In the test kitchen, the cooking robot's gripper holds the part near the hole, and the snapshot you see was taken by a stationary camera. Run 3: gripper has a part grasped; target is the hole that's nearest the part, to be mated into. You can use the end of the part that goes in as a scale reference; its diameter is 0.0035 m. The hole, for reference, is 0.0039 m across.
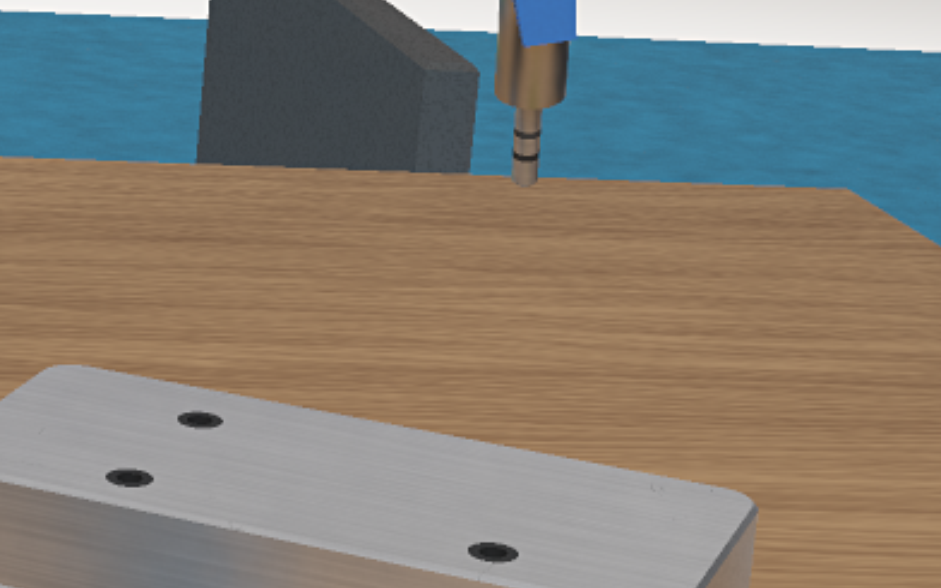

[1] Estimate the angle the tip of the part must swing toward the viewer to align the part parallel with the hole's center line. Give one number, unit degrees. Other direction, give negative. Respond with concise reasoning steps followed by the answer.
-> If it were straight, the part would be seen about 74° from end-on
It's seen about 59° from end-on
Its back end leans 74 - 59 = 15° toward the viewer, so its tip points away from the viewer
Answer: +15
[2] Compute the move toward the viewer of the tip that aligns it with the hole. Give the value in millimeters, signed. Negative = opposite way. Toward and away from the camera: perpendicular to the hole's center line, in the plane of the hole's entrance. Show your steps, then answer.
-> Tip at (524, 182), hole at (493, 552)
Gap along the axis ≈ 52.9 mm
Pushed straight in, it lands at (492, 545)
Its miss has a component of 7.4 px away from the viewer
Scale that way ≈ 2.74 px/mm
Offset = 7.4 / 2.74 = 2.7 mm
Answer: +2.7
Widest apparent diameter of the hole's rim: 29 px
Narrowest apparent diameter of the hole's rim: 11 px
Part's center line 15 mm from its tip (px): (530, 85)
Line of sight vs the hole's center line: 68°
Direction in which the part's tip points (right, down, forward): [0.03, 0.85, 0.53]
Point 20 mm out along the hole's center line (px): (504, 417)
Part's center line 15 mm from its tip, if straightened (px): (533, 74)
